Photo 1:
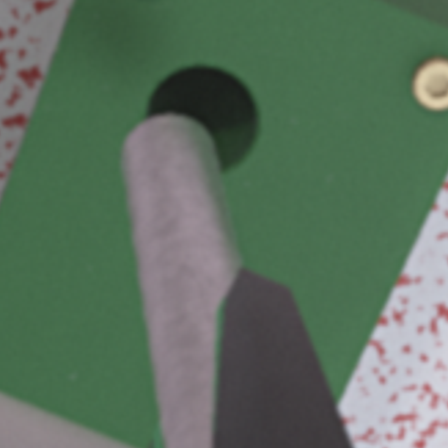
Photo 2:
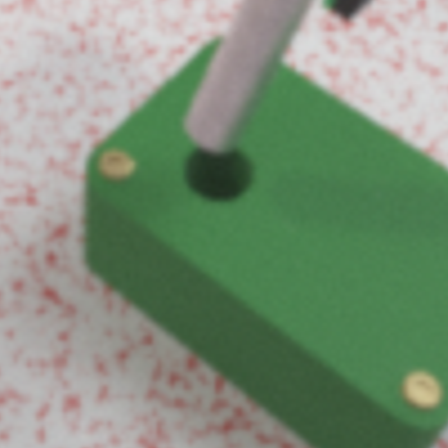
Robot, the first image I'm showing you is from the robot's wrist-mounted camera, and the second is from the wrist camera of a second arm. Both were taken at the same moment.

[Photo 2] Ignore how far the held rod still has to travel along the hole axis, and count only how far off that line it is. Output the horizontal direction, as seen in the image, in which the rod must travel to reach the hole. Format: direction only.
right
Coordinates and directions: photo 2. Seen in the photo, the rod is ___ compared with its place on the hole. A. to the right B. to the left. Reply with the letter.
B
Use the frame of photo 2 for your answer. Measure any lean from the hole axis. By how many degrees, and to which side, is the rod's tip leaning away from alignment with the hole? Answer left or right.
11 degrees, left
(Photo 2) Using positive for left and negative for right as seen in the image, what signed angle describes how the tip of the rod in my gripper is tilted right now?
11°
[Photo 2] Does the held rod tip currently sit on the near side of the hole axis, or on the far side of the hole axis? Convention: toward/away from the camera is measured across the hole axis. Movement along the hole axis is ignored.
Near side
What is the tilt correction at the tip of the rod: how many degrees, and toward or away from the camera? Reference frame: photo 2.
6° away from the camera
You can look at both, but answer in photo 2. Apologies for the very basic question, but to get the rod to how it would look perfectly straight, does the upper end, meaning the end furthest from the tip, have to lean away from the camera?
No
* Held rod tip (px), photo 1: (168, 157)
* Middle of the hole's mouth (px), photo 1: (201, 121)
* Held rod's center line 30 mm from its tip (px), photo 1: (202, 331)
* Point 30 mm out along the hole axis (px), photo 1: (194, 225)
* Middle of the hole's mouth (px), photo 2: (218, 170)
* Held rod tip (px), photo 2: (214, 128)
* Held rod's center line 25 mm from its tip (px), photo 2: (266, 22)
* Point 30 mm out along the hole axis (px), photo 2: (238, 63)
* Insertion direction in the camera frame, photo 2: [0.01, 0.60, 0.80]
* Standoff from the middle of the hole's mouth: 16 mm
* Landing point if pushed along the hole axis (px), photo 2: (204, 181)
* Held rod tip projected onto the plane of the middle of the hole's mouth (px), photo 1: (173, 107)
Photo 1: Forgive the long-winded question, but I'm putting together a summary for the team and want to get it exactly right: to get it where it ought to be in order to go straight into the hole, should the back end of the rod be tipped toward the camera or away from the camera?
Toward
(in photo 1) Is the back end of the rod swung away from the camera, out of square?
Yes
